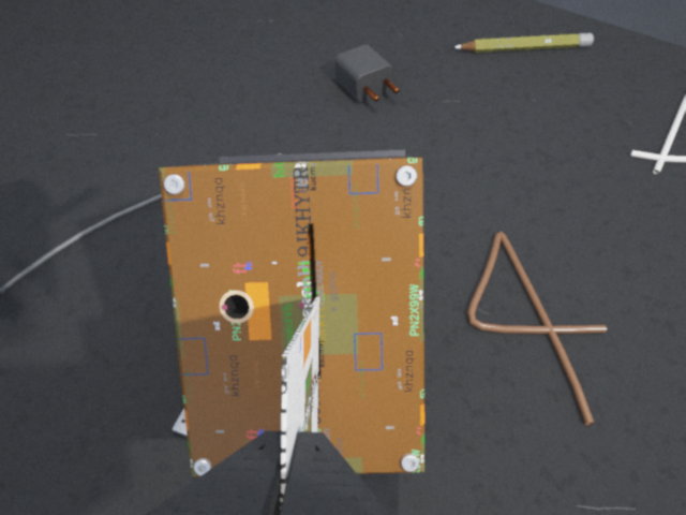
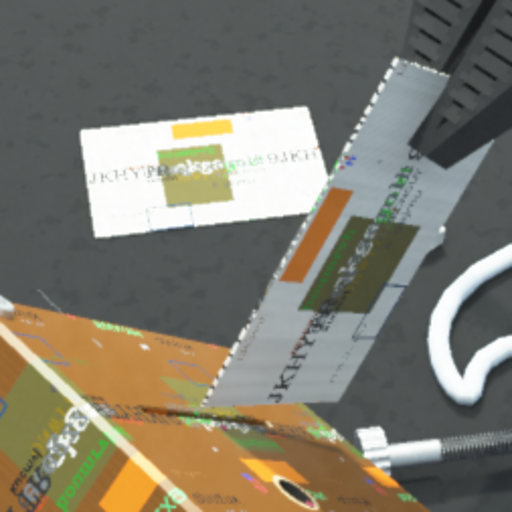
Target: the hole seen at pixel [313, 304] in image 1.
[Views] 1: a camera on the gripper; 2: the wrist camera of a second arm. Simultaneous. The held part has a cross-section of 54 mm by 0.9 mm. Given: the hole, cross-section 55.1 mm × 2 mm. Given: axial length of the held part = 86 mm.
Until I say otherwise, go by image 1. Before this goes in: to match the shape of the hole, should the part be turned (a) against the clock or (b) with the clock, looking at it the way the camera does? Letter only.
a

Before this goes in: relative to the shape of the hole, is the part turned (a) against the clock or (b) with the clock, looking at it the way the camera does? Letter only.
b

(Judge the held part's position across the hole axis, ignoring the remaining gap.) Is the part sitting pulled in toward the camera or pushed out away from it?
Pushed out away from the camera, 22.9 mm.

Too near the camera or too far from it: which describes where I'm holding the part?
Too far from it.

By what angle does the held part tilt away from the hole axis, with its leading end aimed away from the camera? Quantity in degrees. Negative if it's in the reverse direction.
8.8

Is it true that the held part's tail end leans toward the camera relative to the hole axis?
yes
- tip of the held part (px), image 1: (316, 375)
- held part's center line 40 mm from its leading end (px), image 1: (306, 417)
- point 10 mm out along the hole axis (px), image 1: (311, 313)
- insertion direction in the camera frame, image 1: [0.02, -0.20, 0.98]
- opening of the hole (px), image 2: (210, 416)
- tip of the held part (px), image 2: (273, 403)
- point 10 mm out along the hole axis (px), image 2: (235, 380)
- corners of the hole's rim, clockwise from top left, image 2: (138, 405), (265, 421), (271, 426), (145, 411)
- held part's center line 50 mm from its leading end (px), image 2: (379, 222)
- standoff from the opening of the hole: 5.4 mm
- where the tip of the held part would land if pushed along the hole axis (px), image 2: (261, 422)
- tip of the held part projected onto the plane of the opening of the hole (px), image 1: (317, 369)

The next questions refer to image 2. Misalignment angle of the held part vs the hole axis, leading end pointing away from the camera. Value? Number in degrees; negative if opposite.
7.8
